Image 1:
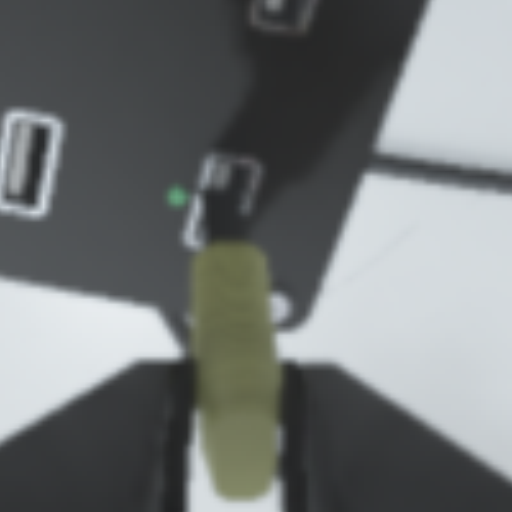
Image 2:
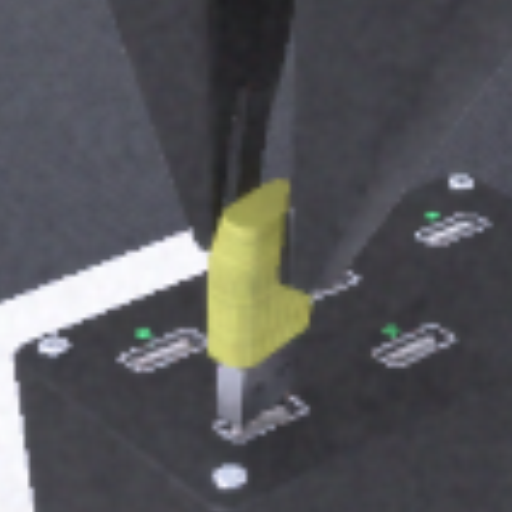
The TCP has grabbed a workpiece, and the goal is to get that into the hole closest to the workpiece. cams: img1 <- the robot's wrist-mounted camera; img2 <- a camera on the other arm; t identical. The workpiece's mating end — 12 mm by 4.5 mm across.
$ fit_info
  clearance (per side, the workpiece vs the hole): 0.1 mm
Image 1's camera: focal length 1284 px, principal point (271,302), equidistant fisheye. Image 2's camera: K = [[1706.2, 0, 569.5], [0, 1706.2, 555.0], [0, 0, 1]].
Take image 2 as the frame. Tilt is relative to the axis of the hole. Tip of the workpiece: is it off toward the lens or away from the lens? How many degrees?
Away from the lens, 5°
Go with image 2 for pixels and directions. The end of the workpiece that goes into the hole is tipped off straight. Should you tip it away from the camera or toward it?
toward
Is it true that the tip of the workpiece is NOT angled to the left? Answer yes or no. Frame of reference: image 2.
no
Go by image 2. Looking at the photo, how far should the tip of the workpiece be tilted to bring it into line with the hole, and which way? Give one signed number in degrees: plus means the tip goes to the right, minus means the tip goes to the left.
3°
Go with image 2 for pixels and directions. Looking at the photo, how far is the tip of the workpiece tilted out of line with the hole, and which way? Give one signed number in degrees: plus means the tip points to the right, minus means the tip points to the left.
-3°
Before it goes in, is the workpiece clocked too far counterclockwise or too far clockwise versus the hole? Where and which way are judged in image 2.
counterclockwise
